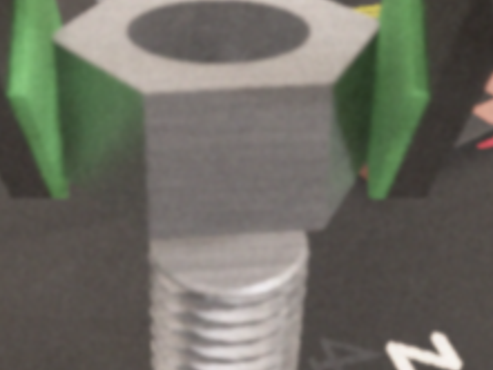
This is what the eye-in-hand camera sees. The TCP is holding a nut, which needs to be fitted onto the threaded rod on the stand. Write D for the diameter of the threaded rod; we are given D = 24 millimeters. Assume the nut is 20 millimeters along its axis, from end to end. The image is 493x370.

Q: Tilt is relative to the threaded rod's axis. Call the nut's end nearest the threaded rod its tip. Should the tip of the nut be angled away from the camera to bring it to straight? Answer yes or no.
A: yes
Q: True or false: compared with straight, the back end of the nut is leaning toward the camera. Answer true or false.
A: false
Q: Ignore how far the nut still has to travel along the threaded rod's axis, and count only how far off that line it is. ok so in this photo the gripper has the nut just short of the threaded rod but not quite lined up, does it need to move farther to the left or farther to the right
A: farther to the right
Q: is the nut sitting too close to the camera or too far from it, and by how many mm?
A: too far from the camera, 3.5 mm
